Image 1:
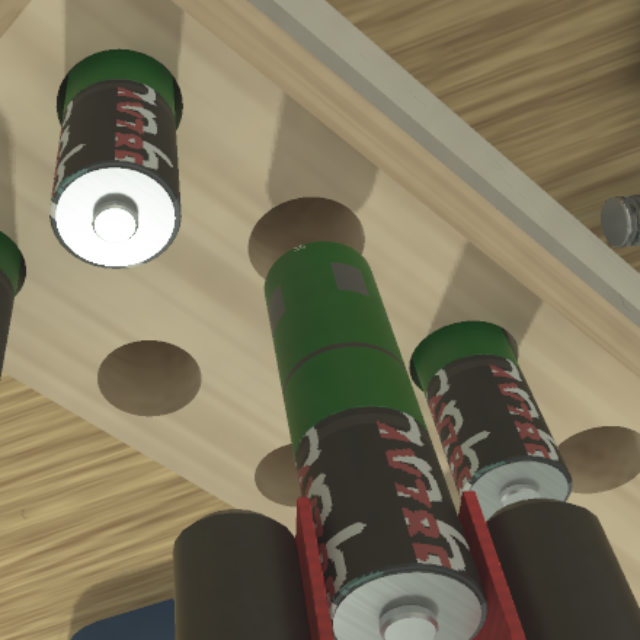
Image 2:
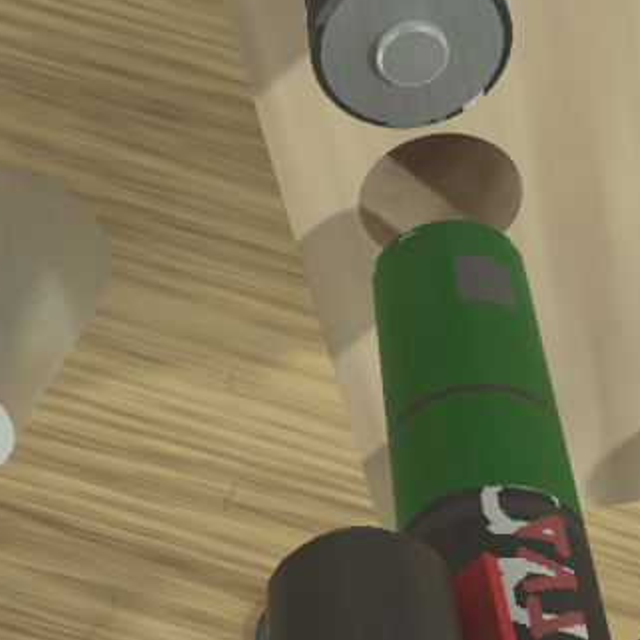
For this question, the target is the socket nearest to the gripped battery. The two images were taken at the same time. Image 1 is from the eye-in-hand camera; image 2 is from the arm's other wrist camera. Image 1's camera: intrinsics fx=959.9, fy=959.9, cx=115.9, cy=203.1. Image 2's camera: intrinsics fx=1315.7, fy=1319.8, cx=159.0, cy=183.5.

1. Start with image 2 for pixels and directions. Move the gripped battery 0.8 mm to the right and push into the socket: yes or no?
Yes. It's already straight, so go ahead.
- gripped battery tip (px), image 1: (318, 284)
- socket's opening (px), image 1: (306, 245)
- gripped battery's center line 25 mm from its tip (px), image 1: (353, 418)
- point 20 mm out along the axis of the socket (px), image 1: (329, 339)
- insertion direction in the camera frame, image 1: [0.02, -0.55, 0.83]
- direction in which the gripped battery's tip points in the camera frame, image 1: [0.02, -0.52, 0.85]
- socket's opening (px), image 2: (440, 199)
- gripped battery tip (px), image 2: (447, 273)
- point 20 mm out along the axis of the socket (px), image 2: (470, 337)
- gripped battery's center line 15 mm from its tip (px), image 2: (466, 392)
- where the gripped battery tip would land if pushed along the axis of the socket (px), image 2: (432, 207)
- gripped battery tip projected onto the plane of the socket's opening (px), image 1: (306, 238)
